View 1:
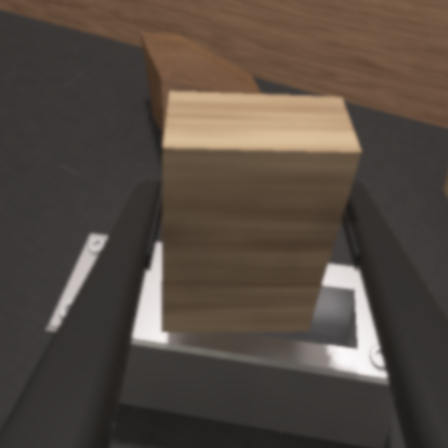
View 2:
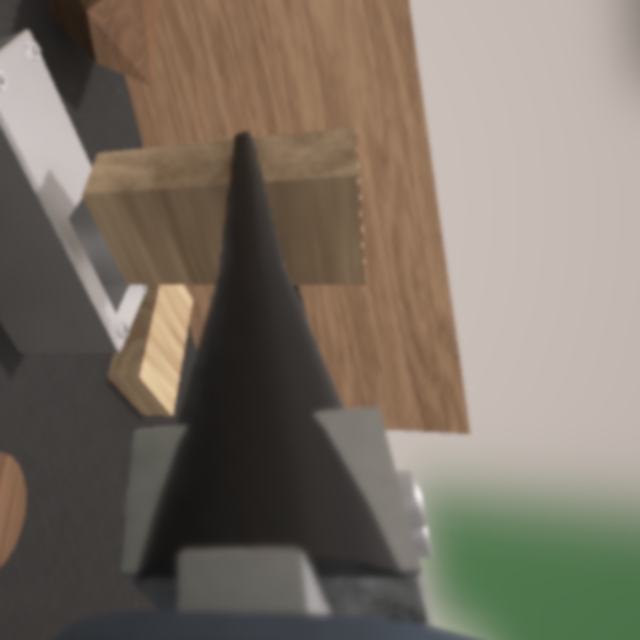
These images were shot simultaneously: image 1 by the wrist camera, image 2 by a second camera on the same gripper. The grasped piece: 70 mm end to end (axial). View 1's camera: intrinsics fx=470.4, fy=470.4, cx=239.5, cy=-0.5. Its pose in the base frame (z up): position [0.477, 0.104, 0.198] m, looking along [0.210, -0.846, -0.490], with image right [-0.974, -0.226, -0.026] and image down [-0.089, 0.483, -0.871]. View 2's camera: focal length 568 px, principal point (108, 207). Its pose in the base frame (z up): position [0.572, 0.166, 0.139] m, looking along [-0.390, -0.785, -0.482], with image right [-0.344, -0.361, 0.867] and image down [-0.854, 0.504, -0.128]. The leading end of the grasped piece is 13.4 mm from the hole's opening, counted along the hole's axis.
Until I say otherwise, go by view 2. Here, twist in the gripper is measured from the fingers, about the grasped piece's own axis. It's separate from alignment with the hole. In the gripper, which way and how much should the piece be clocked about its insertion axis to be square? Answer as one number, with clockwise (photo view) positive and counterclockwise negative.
3°
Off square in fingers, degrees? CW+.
-3°
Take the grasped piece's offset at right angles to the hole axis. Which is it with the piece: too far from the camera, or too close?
Too close to the camera, 14.6 mm.
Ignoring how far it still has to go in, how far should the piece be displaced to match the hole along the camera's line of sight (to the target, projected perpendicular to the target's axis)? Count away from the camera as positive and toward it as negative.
+14.6 mm
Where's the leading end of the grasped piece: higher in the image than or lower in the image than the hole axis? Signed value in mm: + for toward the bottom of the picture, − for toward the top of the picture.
-9.3
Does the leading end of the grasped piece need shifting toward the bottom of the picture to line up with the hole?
yes
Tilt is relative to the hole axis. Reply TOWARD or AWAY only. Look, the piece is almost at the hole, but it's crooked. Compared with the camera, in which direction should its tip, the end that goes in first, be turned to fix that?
AWAY
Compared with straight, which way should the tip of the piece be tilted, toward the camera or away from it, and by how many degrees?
Away from the camera, 5°
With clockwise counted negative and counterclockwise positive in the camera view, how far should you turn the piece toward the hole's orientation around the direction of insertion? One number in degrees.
-11°
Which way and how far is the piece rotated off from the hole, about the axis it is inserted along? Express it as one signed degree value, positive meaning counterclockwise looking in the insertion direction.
+11°
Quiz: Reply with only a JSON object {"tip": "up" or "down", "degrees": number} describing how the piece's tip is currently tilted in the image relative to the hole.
{"tip": "up", "degrees": 4}
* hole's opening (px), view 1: (289, 308)
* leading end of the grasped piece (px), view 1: (234, 299)
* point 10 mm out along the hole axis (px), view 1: (290, 290)
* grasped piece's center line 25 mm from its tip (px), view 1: (242, 246)
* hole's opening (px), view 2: (102, 252)
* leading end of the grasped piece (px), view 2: (113, 221)
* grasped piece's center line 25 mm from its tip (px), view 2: (191, 218)
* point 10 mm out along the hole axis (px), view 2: (128, 249)
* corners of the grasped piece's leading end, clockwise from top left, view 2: (97, 153), (138, 244), (127, 284), (81, 194)
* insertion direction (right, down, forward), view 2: [-0.87, 0.13, 0.48]
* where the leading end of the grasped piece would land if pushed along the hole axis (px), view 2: (76, 226)
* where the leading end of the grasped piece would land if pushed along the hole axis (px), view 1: (235, 324)
